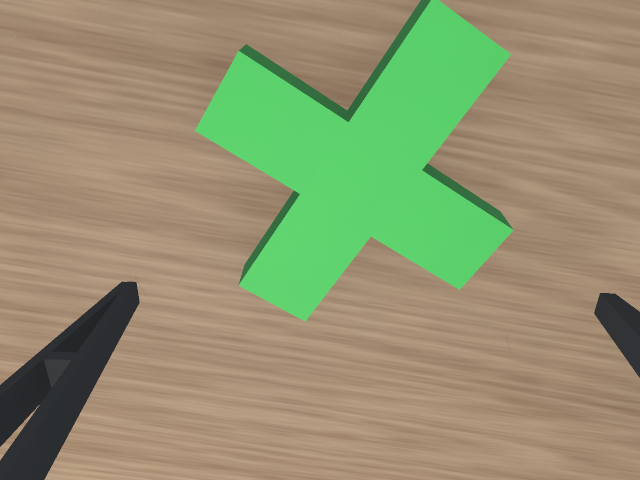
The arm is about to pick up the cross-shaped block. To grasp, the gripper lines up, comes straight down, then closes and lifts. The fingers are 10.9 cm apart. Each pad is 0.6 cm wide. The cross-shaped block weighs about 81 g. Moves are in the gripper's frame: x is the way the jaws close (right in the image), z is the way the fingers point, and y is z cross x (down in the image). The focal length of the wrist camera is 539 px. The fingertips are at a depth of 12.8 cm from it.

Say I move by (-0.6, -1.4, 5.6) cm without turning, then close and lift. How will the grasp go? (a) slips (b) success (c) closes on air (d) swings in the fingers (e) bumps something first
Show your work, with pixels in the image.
Open fingertips: (169, 159) and (511, 167)
Their height above the table: 2.0 cm
Way in: clear.
Between the pads: nothing. They close 0.4 cm short of it.
Answer: c
